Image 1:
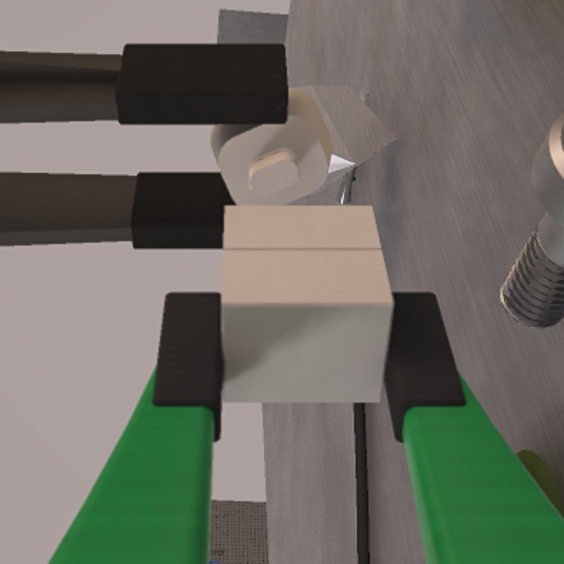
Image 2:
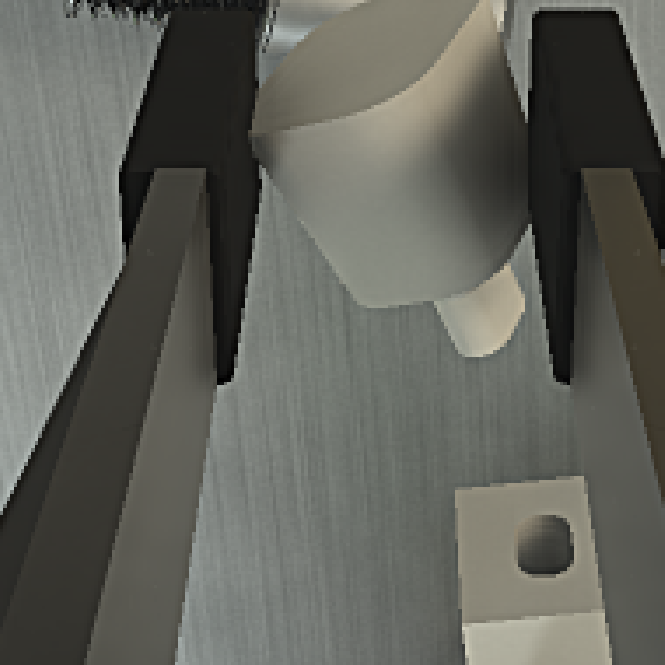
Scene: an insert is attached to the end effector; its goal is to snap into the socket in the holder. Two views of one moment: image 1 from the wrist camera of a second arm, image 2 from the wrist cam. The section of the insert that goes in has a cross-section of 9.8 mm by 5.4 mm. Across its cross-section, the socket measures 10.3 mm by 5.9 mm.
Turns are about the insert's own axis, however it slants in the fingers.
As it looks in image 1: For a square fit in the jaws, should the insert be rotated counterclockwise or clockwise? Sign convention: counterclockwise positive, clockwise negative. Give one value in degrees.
-24

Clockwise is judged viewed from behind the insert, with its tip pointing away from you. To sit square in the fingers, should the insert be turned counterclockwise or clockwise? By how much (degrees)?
counterclockwise, 24°
